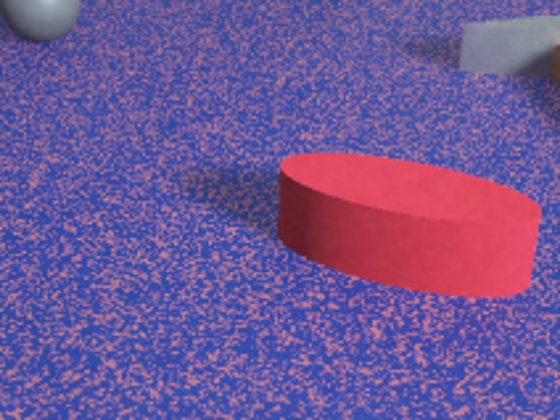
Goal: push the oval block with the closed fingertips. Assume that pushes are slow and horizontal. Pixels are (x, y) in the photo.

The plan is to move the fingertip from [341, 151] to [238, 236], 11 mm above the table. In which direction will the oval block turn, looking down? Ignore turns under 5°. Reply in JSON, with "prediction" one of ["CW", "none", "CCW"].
{"prediction": "CCW"}
